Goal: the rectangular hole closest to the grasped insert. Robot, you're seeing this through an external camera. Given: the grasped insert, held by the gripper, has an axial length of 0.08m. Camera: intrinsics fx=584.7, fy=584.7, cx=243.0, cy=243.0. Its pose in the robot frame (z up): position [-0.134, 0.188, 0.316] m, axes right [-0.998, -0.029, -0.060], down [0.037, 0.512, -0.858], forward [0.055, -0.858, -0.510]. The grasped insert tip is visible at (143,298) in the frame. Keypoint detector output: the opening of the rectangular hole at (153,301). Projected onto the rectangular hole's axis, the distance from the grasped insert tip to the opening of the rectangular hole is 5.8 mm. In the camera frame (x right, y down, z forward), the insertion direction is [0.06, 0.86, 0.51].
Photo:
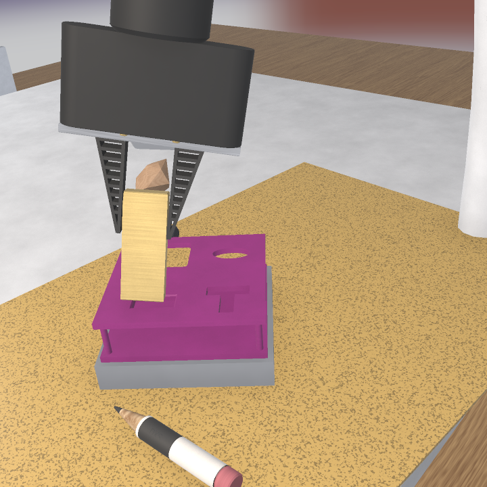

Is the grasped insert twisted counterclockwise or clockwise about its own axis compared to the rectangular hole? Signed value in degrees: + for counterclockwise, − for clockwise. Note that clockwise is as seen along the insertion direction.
2.7
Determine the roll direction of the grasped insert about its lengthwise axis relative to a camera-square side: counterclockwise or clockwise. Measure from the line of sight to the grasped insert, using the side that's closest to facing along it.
clockwise
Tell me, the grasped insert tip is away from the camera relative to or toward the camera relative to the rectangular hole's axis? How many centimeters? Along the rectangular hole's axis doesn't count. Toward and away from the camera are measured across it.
toward, 0.2 cm
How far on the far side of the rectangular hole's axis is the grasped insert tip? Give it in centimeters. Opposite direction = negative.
-0.2
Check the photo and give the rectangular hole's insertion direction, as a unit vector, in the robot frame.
[0.00, 0.00, -1.00]
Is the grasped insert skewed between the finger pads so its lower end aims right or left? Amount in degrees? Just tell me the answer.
right, 3.8°
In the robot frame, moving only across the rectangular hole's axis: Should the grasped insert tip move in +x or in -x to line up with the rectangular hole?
-x
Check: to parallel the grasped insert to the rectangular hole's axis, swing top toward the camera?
yes
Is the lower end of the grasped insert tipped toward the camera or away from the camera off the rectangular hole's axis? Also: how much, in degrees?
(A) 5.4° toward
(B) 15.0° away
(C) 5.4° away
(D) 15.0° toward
D
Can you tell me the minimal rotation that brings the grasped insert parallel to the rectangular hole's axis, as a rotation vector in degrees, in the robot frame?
[-17, 7, 0]
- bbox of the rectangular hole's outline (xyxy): [131, 295, 175, 307]
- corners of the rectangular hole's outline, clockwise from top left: (134,296), (175,295), (173,306), (131,307)
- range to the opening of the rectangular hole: 44.4 cm
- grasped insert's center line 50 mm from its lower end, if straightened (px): (132,239)
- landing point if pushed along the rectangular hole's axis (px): (144,304)
